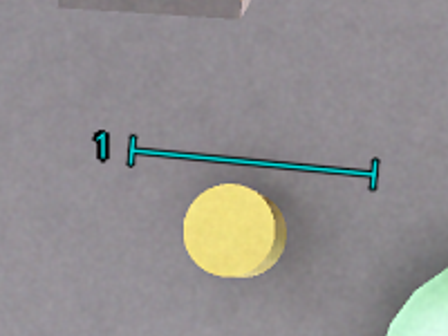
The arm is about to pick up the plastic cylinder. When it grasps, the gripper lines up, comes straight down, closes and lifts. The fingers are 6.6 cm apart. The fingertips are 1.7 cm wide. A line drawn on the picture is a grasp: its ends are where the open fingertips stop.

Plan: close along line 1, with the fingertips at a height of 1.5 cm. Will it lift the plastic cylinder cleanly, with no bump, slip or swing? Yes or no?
No
